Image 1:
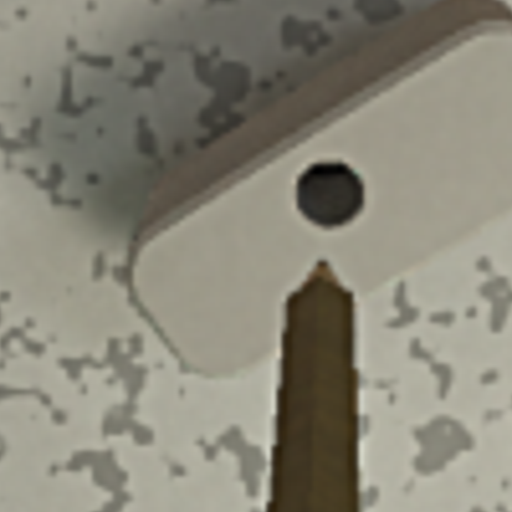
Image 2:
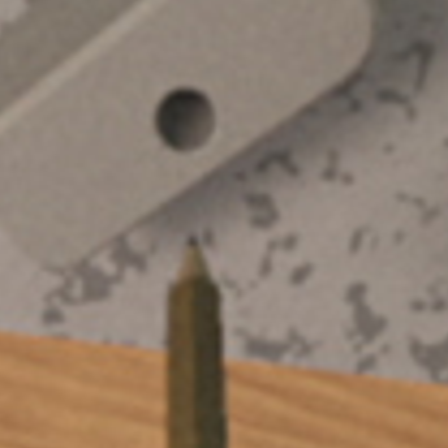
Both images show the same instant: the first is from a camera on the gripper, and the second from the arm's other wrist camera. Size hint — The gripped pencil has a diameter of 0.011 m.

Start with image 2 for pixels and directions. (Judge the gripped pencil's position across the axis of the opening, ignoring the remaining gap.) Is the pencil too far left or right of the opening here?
right

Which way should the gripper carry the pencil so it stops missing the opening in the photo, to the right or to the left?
It should carry it to the left.
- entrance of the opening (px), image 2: [186, 122]
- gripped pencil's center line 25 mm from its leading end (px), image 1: [320, 324]
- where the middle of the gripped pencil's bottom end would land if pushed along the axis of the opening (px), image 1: [320, 193]
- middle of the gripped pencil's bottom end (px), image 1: [322, 262]

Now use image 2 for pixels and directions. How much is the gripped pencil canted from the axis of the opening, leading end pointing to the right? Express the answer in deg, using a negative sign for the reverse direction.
-1
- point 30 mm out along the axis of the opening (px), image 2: [185, 206]
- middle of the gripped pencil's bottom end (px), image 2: [192, 238]
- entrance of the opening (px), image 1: [329, 194]

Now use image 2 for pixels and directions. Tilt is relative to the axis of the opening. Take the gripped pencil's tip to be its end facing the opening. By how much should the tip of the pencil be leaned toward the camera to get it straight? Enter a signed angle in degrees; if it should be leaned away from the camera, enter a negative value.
2°

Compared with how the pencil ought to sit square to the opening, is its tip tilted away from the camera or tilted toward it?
Away from the camera
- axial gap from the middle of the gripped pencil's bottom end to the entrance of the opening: 40.3 mm
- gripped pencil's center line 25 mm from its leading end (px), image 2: [194, 317]
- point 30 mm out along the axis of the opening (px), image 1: [331, 243]
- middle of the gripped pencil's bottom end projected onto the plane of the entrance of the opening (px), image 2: [193, 123]

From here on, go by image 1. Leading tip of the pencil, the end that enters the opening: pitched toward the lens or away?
Toward the lens

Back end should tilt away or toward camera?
toward
